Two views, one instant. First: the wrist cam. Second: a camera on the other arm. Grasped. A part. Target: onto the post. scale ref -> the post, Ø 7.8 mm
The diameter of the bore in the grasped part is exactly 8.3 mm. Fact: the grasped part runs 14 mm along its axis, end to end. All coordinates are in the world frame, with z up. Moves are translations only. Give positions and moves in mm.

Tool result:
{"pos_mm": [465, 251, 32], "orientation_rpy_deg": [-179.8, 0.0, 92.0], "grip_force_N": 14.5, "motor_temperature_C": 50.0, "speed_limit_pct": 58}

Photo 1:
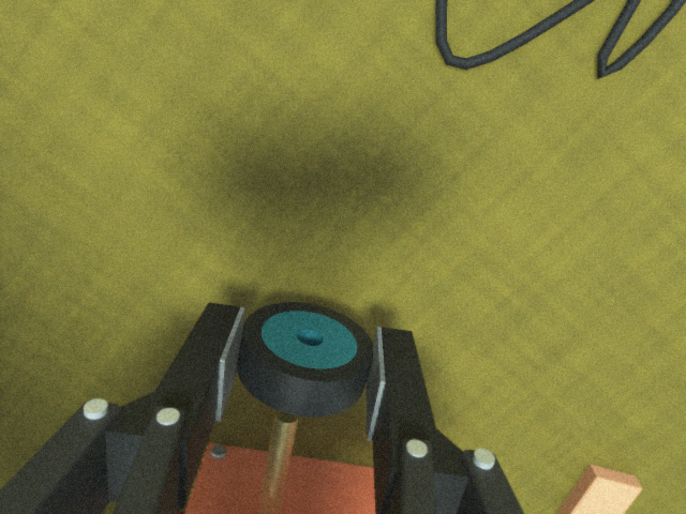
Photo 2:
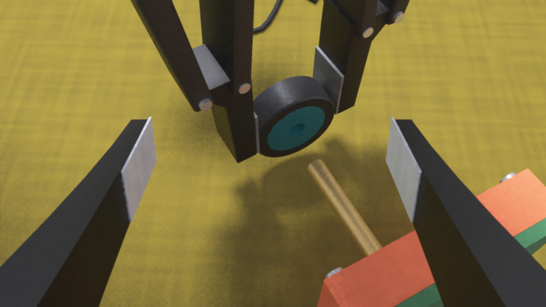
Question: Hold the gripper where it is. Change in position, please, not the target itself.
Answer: [0, 0, 0]
